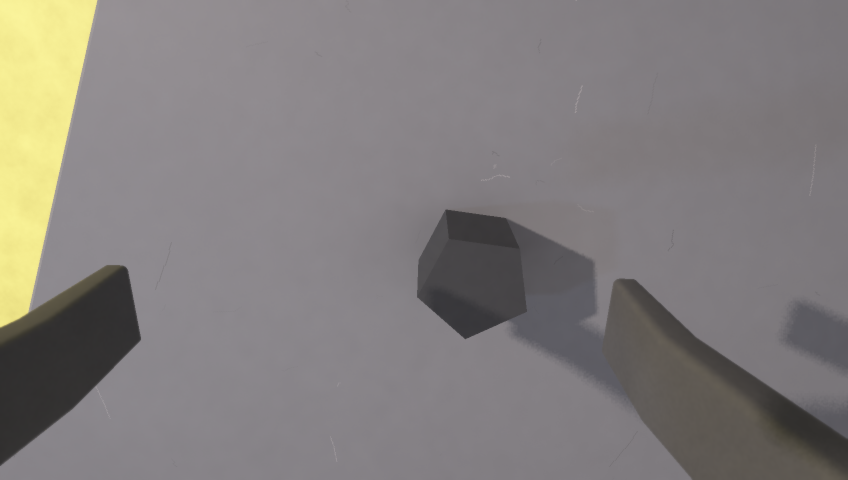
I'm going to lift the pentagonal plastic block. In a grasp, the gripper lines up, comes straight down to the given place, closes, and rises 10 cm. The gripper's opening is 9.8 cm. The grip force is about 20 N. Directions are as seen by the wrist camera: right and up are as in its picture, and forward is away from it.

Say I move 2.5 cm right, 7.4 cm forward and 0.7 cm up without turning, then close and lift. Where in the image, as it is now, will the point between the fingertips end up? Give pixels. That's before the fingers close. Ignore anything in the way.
[465, 261]

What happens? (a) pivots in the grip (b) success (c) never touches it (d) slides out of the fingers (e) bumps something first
b
